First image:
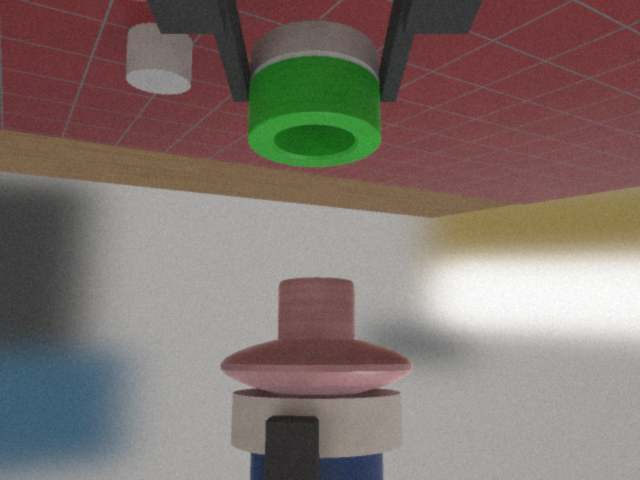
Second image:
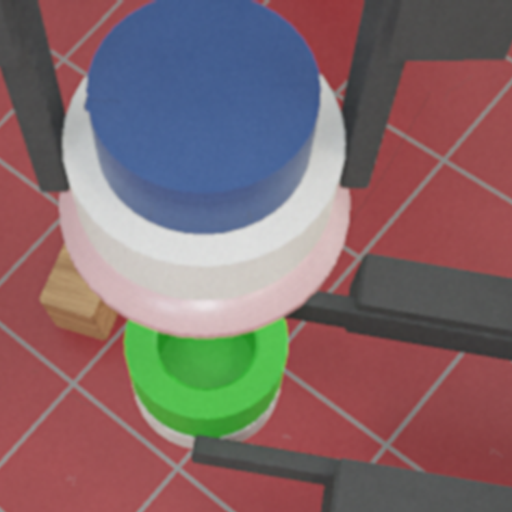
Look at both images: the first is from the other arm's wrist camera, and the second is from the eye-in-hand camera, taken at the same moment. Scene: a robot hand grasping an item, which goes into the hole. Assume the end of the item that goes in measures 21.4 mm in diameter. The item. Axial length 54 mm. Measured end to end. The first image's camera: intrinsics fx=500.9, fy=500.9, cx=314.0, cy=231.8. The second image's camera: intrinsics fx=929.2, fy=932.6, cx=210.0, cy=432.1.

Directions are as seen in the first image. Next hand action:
It's lined up and straight, so guide it straight in.
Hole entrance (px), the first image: [314, 143]
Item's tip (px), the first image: [316, 282]
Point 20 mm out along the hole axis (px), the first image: [314, 207]
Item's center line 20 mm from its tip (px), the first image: [316, 355]
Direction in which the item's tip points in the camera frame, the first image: [0.00, -0.97, 0.24]
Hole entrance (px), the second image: [206, 339]
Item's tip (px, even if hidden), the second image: [204, 261]
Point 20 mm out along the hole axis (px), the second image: [205, 305]
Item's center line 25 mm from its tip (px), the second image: [204, 195]
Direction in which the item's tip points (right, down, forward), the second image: [0.00, 0.29, 0.96]
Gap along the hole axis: 42.1 mm
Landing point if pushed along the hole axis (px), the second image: [206, 342]
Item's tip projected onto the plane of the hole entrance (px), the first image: [316, 143]
